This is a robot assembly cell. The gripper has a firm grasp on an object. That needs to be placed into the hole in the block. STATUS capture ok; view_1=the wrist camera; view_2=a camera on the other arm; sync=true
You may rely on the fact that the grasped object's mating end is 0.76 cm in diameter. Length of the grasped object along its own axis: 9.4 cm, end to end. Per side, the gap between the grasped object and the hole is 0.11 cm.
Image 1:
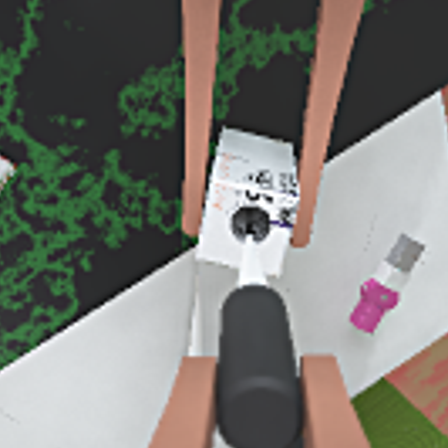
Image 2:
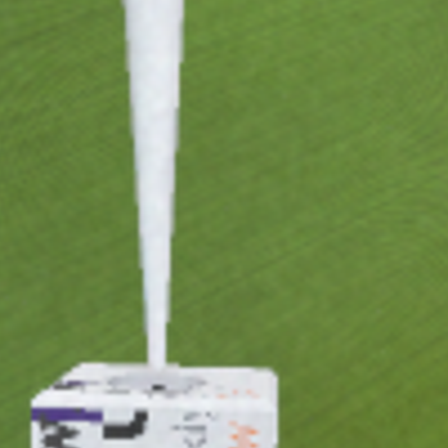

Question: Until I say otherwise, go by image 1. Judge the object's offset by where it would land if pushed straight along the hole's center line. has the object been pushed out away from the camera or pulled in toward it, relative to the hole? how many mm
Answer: pushed out away from the camera, 2.9 mm
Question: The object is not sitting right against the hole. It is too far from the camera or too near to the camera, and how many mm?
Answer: Too far from the camera, by 2.9 mm.
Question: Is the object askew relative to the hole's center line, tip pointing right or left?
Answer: Left
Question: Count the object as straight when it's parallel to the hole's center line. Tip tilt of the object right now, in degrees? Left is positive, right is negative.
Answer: +2°
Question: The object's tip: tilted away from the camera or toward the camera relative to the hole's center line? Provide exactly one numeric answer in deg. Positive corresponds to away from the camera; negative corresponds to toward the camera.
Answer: 5
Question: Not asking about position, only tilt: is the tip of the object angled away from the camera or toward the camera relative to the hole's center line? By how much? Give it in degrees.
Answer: Away, 5 degrees
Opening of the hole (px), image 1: (250, 225)
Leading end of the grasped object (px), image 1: (249, 238)
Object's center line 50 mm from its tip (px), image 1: (253, 307)
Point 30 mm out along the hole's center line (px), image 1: (248, 270)
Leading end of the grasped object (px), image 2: (156, 367)
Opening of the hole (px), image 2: (155, 381)
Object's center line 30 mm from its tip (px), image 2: (153, 29)
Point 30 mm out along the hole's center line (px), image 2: (160, 39)
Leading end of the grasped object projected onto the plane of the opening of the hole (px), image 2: (156, 377)
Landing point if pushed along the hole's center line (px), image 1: (249, 236)
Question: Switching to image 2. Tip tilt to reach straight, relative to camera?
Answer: 5° toward the camera.
